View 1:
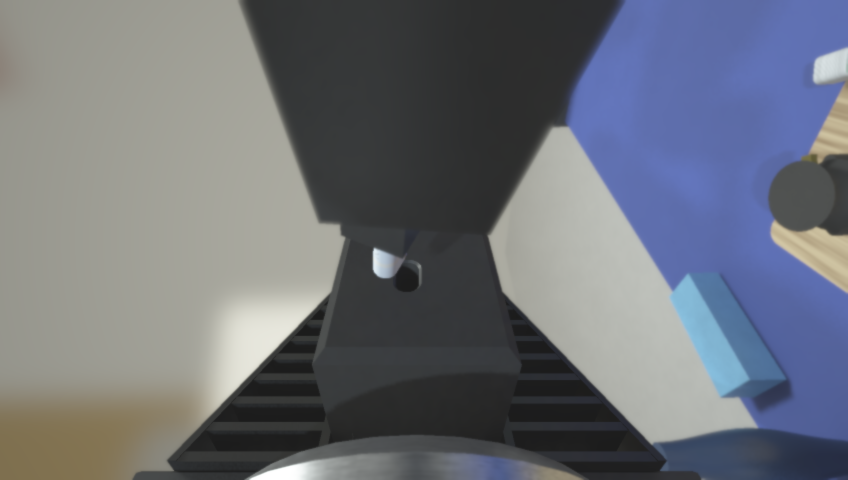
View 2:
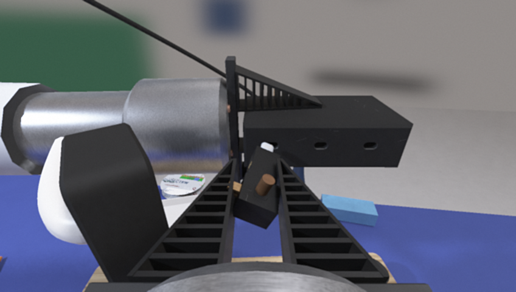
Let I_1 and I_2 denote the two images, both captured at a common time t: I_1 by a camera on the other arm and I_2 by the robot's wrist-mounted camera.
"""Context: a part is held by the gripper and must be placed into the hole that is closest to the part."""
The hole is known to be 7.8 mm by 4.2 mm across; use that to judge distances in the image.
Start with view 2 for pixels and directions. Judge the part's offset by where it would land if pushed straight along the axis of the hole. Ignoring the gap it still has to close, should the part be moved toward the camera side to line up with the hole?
No
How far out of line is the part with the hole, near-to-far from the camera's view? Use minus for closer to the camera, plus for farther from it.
-3.0 mm
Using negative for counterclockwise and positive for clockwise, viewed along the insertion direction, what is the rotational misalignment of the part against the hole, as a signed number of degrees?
+23°
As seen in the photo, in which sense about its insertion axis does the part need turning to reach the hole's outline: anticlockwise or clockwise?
anticlockwise
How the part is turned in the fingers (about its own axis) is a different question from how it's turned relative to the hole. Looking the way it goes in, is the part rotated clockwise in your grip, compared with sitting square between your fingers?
Yes
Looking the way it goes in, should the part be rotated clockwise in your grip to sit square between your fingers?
No
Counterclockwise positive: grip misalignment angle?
-22°
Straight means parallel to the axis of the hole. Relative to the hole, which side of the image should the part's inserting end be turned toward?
Left
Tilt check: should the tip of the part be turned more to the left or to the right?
left
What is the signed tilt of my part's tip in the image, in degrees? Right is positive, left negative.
9°
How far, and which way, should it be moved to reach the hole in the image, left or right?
2.6 mm right
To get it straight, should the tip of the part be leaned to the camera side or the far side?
Lean it 4° to the far side.
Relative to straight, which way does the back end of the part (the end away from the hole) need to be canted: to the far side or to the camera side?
Camera side
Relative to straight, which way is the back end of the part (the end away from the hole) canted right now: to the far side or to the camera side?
Far side
